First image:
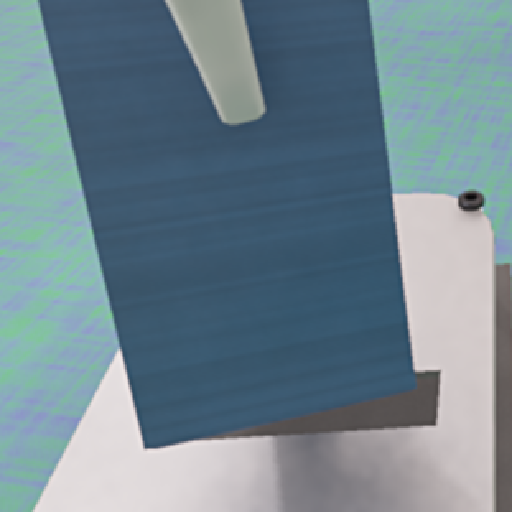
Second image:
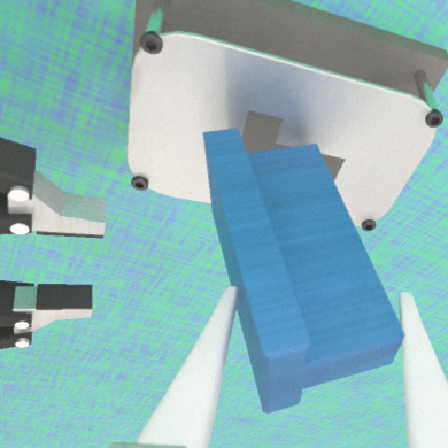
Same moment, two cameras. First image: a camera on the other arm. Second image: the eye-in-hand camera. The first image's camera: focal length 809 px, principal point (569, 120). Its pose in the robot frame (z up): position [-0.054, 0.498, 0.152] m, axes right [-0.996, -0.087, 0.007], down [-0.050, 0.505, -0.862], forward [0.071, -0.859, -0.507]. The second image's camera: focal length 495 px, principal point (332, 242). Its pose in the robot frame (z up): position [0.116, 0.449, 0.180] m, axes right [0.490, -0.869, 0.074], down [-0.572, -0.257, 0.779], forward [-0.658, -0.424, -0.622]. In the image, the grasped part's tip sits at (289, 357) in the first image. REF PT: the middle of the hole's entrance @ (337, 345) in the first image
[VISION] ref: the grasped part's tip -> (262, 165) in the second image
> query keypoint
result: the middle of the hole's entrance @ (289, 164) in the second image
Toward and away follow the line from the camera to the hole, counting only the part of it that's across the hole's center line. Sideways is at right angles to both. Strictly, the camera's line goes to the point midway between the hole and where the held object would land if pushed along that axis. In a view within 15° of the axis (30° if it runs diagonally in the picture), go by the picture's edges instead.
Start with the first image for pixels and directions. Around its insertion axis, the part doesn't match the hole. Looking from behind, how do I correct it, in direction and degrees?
Clockwise by 13.6°
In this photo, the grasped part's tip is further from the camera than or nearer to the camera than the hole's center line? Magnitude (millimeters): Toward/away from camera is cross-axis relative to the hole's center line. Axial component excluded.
Nearer, 9 mm
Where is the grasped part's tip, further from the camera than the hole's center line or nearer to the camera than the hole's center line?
Nearer
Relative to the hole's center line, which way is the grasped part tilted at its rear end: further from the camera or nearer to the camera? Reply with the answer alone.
Further
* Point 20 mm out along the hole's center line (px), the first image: (322, 265)
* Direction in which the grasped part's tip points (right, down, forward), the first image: [0.05, 0.96, 0.28]
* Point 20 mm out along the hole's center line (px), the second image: (290, 202)
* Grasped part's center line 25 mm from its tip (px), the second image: (280, 216)
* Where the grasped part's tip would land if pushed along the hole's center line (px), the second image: (262, 148)
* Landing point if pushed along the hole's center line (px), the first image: (298, 395)
